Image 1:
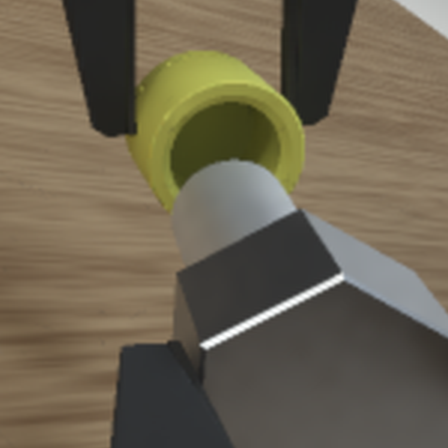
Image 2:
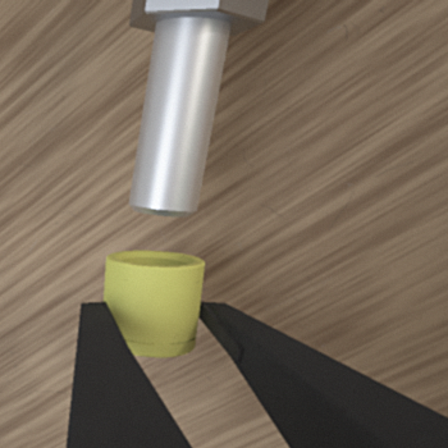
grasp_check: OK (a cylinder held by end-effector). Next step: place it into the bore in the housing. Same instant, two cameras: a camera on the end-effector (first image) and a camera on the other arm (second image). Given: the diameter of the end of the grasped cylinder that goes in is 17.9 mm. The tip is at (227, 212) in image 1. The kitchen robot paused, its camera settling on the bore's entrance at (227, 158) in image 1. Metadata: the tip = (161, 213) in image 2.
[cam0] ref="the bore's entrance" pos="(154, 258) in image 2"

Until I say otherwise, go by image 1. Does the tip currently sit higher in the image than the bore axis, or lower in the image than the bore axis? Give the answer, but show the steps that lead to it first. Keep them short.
Tip at (227, 212), bore at (227, 158)
Gap along the axis ≈ 11.4 mm
Pushed straight in, it lands at (211, 190)
Its miss has a component of 31.9 px down in the image
Scale that way ≈ 5.96 px/mm
Offset = 31.9 / 5.96 = 5.4 mm
=> Lower
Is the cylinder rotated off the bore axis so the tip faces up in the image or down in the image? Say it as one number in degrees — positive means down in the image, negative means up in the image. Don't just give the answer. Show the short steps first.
Tip at (227, 212)
50 mm back along its center line: (292, 341)
If it were straight, that would be at (324, 340)
The difference has a component of 1.8 px down in the image
At about 7.52 px/mm, that's 1.8 / 7.52 = 0.2 mm
Its tail end leans asin(0.2 / 50) = 0° that way
=> 0
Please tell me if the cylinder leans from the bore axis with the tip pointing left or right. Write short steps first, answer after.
Tip at (227, 212)
50 mm back along its center line: (292, 341)
If it were straight, that would be at (324, 340)
The difference has a component of 31.5 px left
At about 8.11 px/mm, that's 31.5 / 8.11 = 3.9 mm
Its tail end leans asin(3.9 / 50) = 4° that way, so its tip points right
=> Right
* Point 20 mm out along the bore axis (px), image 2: (161, 182)
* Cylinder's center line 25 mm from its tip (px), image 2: (177, 117)
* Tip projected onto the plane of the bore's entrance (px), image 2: (157, 254)
